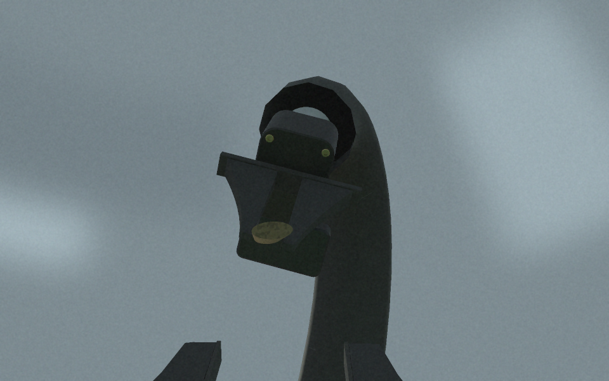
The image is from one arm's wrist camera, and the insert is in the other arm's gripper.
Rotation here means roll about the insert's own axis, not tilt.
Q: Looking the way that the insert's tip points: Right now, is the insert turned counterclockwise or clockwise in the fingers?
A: clockwise
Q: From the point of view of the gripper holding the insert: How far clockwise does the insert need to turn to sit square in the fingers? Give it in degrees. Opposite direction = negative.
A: -18
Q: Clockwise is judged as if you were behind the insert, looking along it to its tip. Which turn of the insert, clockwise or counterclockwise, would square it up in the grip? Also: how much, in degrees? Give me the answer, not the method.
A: counterclockwise, 18°
